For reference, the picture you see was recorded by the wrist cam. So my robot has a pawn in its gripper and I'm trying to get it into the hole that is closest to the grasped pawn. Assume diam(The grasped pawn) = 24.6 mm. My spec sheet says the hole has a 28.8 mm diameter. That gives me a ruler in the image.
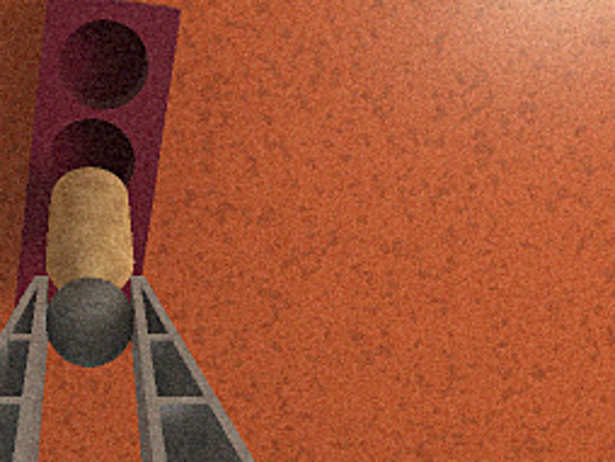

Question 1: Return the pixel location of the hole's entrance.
[91, 161]
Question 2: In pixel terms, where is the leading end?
[89, 200]
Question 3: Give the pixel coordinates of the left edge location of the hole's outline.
[47, 161]
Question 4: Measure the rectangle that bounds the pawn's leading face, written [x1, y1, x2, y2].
[52, 167, 126, 230]
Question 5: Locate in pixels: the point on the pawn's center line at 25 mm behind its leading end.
[89, 246]
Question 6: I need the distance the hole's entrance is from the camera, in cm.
23.9 cm
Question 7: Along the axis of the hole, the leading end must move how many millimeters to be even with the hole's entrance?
Unclear from nearly end-on: about 0 to 18 mm. A look from the side would settle it.
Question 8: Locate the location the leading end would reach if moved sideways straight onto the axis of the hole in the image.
[90, 170]
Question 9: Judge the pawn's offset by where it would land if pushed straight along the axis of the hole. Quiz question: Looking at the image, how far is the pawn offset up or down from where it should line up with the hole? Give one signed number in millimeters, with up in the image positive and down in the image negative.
-10 mm
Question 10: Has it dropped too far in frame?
Yes
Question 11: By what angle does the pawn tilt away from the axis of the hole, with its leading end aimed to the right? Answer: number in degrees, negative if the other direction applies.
-1
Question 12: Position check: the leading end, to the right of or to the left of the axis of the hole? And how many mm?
0 mm
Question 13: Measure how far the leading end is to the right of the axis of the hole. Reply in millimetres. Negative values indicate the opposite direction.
0
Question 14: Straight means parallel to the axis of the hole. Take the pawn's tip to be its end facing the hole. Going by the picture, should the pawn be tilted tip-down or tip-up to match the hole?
tip-down
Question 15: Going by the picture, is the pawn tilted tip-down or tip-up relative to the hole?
tip-up
